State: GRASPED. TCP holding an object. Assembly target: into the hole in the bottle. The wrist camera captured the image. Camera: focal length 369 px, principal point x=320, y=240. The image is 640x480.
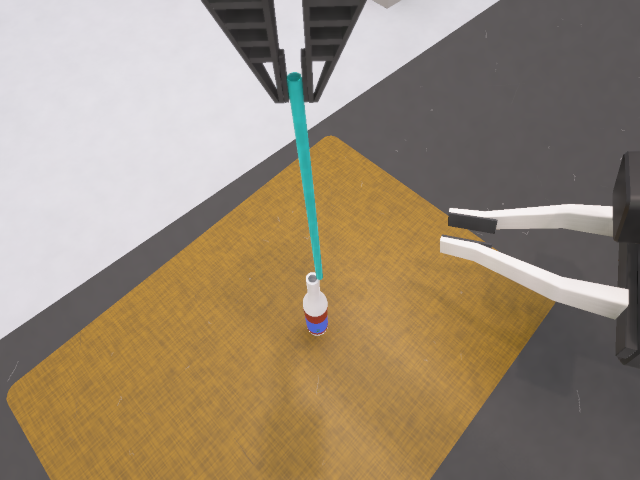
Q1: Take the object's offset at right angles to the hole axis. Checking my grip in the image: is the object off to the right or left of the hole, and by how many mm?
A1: Right, 5 mm
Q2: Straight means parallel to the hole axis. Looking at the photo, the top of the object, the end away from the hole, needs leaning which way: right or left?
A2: right
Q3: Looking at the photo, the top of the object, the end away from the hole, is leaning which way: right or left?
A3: left
